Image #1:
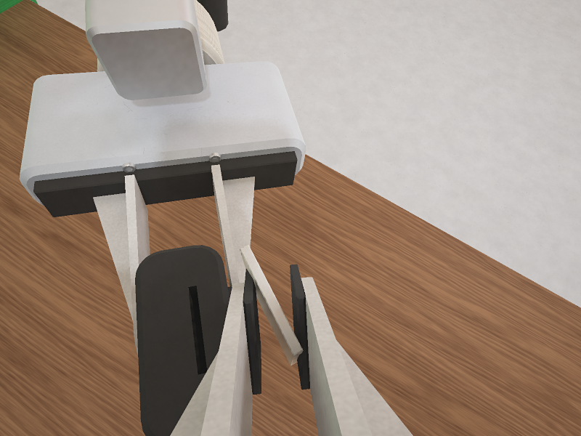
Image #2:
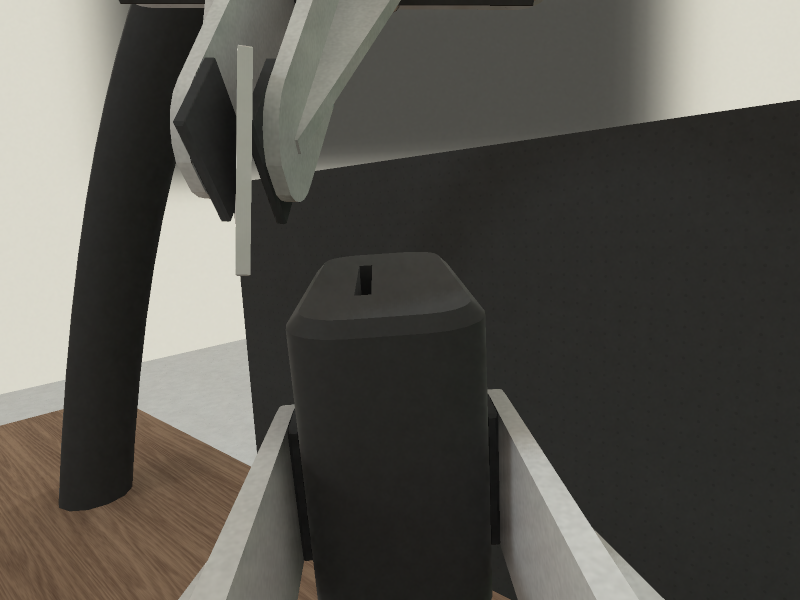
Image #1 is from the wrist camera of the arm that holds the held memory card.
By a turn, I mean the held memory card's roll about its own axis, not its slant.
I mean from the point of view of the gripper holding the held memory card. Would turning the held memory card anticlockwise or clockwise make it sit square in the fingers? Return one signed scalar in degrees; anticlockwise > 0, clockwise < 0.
-23

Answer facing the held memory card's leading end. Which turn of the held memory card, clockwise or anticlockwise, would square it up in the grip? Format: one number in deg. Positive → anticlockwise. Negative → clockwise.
23
